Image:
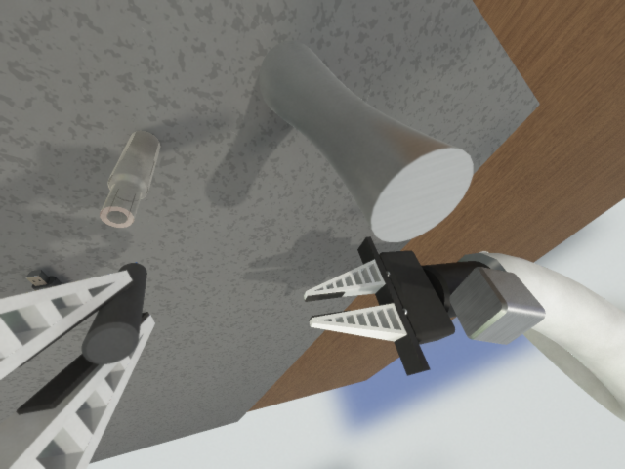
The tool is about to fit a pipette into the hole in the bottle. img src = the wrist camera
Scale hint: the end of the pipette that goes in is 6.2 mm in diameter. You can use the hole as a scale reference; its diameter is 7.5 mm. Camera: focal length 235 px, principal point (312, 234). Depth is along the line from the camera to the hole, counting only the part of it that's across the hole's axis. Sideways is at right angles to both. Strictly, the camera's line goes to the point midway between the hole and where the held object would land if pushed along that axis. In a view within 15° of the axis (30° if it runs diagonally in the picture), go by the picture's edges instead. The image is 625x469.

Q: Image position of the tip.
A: (136, 263)
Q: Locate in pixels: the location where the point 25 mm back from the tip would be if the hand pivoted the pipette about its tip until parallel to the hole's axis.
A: (126, 304)
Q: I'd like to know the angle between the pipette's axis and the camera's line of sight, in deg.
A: 15°
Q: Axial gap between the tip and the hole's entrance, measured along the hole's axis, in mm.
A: 1.7 mm
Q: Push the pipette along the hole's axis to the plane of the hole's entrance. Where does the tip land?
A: (136, 260)
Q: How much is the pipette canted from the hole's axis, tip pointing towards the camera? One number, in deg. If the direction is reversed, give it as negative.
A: -34
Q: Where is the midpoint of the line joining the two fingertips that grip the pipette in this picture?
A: (129, 300)
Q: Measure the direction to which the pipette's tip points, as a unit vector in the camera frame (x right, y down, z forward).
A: [-0.54, -0.15, 0.83]
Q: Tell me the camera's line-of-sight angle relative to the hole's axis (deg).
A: 41°
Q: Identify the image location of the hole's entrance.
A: (117, 217)
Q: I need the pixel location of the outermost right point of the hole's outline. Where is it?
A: (127, 219)
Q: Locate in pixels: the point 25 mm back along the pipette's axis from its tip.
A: (131, 277)
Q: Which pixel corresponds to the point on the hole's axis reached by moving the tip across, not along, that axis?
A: (116, 219)
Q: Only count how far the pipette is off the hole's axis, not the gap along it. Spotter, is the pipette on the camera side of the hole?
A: No
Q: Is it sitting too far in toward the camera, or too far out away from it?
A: Too far out away from it
